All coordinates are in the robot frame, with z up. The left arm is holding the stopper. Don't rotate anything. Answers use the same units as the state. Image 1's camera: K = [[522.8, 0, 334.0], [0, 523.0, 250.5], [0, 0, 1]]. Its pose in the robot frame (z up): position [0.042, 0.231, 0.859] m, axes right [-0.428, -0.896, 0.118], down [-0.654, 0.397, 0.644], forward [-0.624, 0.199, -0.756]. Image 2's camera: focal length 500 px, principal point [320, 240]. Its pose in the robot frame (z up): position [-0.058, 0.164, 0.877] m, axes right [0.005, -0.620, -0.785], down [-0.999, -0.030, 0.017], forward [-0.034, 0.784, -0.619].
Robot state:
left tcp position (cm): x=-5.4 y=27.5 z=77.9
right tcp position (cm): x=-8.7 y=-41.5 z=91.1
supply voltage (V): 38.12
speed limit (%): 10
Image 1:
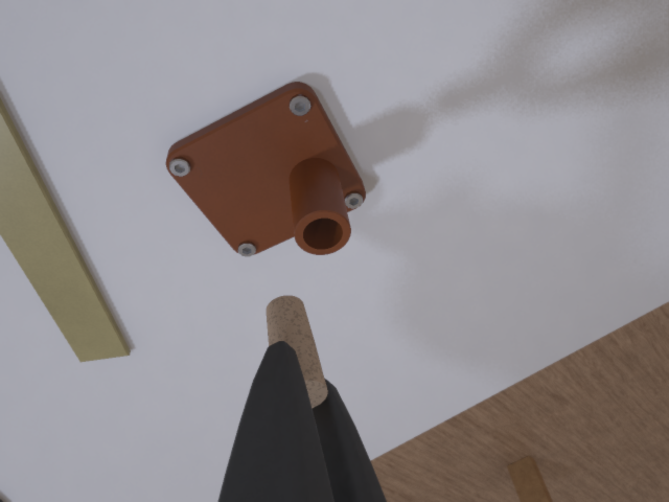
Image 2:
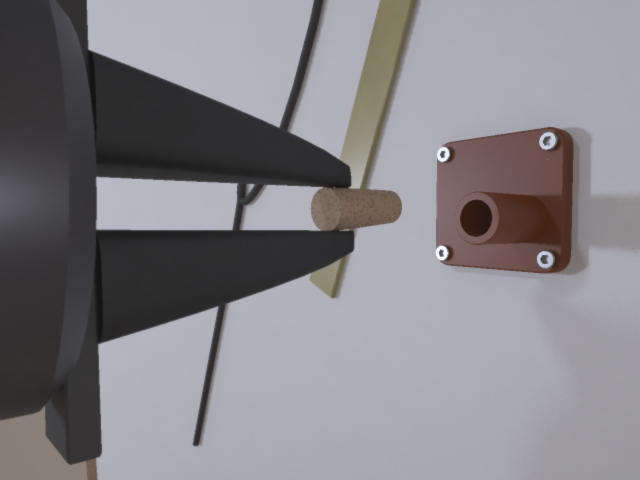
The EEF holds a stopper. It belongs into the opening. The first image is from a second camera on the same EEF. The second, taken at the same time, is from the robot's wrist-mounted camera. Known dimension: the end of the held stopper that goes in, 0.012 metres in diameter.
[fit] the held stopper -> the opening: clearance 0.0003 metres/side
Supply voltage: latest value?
38.12 V
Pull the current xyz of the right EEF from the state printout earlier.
x=-8.7 y=-41.5 z=91.1
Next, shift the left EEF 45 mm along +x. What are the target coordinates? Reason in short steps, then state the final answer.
Now at x=-5.4 y=27.5 z=77.9
Move by x=4.5 y=0.0 z=0.0
x: -5.4 + 4.5 = -0.9
y: 27.5 + 0.0 = 27.5
z: 77.9 + 0.0 = 77.9
So: x=-0.9 y=27.5 z=77.9
